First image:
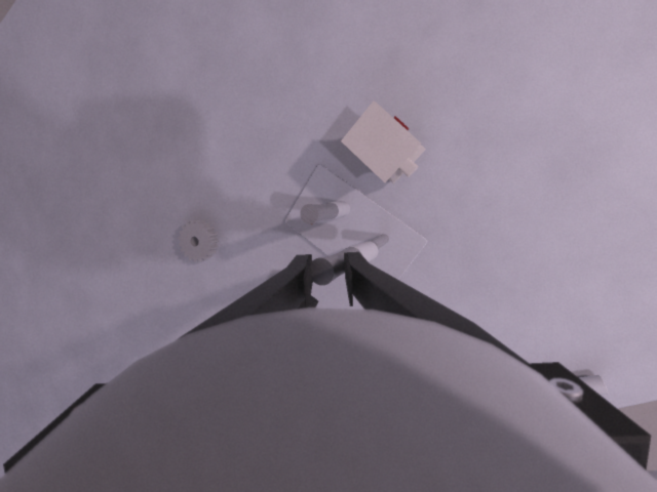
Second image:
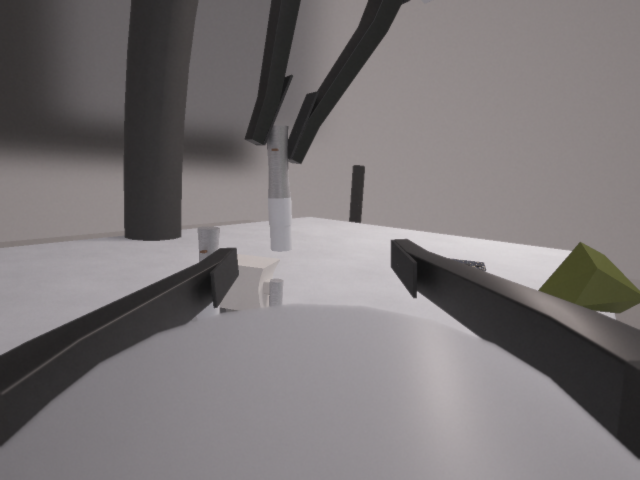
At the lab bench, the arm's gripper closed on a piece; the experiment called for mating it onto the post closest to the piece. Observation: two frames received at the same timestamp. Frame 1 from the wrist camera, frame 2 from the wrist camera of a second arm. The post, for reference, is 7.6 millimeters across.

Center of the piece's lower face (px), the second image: (281, 249)
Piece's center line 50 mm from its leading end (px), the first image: (335, 265)
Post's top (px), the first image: (372, 246)
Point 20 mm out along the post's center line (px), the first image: (364, 251)
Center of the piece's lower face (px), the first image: (368, 250)
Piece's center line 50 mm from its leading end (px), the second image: (277, 157)
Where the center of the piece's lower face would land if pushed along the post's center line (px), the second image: (280, 280)
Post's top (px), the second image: (276, 280)
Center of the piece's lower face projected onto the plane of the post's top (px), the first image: (375, 246)
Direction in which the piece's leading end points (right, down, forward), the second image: [0.02, 0.98, 0.17]
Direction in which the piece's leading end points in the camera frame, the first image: [0.42, -0.13, 0.90]
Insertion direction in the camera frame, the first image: [0.35, -0.15, 0.92]
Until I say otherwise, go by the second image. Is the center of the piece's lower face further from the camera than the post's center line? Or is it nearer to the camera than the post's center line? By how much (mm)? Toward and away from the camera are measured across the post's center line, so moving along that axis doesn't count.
Further, 0.9 mm
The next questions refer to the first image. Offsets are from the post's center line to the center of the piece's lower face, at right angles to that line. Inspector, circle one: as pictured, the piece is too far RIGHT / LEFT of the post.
Right
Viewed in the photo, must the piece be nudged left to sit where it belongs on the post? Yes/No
Yes
